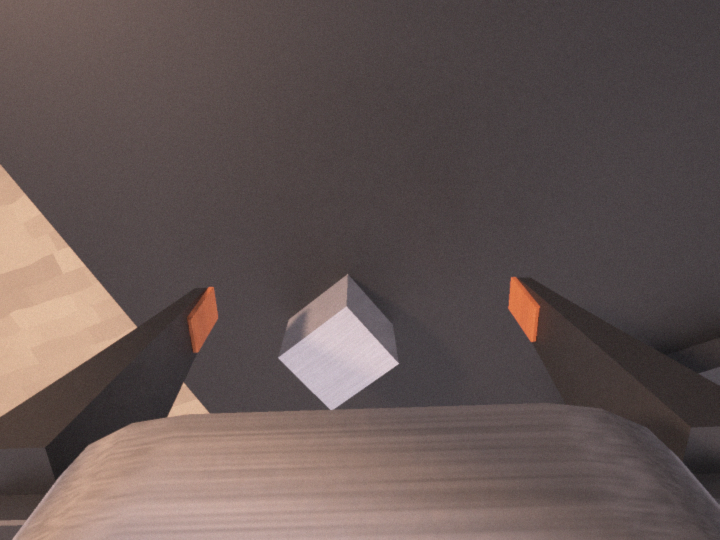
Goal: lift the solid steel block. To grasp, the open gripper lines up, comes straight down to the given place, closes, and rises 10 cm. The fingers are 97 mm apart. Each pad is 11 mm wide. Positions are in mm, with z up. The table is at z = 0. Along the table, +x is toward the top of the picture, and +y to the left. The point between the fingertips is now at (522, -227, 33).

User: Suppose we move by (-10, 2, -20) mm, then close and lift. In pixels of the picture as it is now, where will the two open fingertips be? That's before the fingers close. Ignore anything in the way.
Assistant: (228, 303) and (486, 295)

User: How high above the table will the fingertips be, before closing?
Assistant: 12 mm

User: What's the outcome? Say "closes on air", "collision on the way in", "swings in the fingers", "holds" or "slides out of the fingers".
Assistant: slides out of the fingers
